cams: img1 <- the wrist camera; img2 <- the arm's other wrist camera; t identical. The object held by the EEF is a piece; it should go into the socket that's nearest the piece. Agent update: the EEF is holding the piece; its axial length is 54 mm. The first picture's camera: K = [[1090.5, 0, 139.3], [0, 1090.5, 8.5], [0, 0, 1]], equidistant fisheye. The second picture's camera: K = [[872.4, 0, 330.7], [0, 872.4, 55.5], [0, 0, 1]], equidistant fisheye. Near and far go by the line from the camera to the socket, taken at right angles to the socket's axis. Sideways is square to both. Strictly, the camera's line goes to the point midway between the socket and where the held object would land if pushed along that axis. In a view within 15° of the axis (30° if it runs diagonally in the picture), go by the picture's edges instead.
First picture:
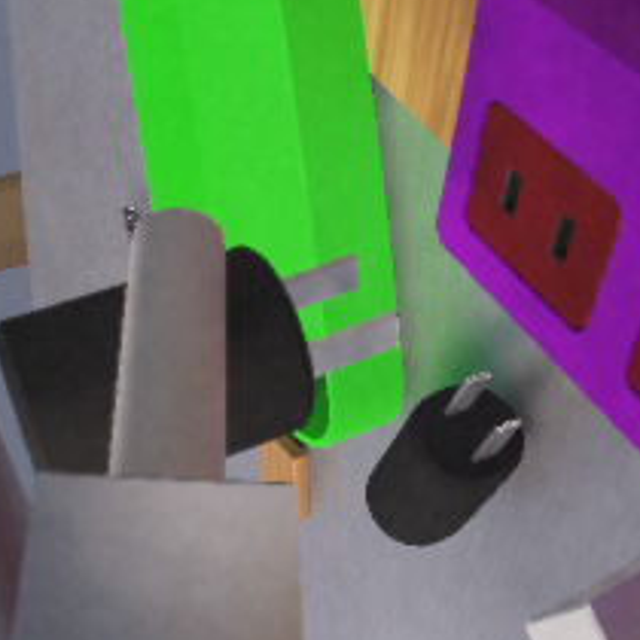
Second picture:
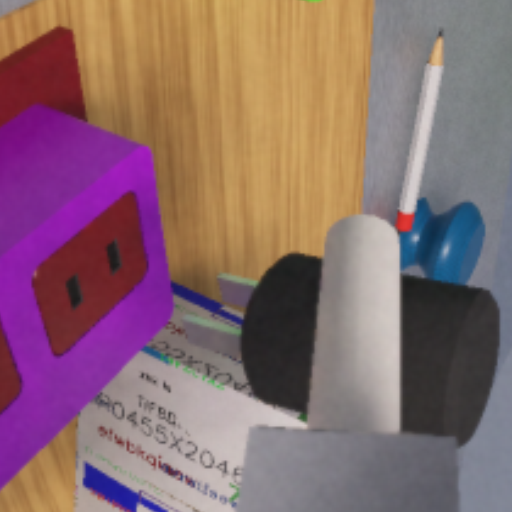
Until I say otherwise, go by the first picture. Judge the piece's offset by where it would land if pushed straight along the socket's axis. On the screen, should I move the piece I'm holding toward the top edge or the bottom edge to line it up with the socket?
top

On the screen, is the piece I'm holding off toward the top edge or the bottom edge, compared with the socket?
bottom

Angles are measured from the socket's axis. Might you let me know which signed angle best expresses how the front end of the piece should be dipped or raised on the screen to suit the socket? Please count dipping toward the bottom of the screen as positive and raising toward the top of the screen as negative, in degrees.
+2°

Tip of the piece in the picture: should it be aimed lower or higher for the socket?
lower

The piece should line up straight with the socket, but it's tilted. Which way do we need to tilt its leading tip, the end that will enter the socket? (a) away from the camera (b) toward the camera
a

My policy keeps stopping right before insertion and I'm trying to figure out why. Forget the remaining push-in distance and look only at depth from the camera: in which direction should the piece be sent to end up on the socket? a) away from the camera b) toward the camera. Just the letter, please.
b
